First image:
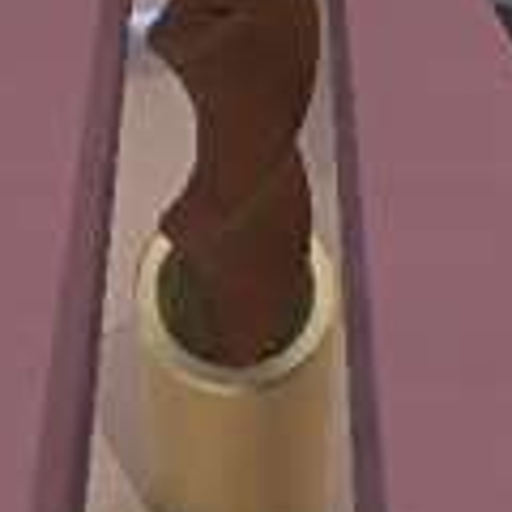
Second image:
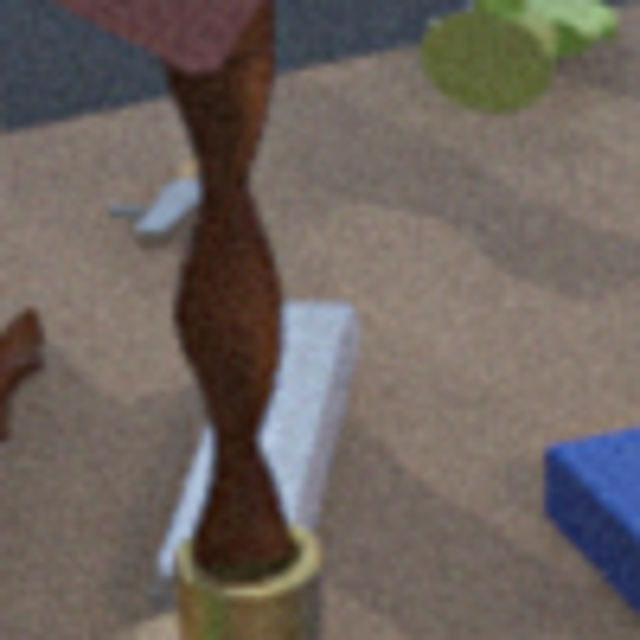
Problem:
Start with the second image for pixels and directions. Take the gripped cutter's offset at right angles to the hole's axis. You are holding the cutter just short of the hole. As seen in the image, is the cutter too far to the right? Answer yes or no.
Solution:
No
